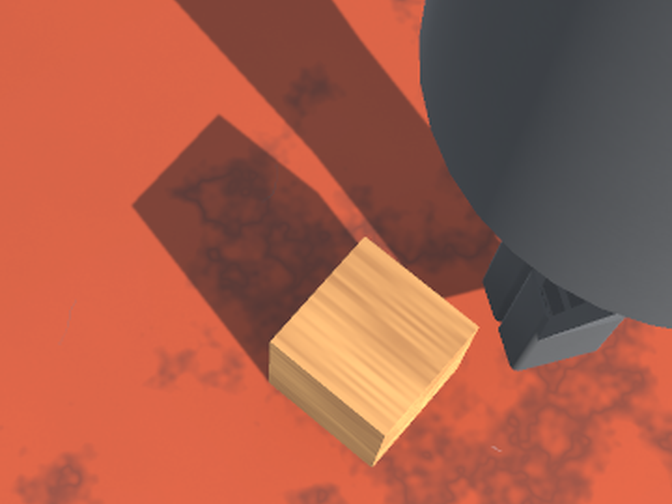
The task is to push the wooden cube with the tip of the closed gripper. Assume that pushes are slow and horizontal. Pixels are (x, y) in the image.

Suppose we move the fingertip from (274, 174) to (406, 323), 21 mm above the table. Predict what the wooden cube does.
It slides, and turns clockwise by about 45° (seen from above).
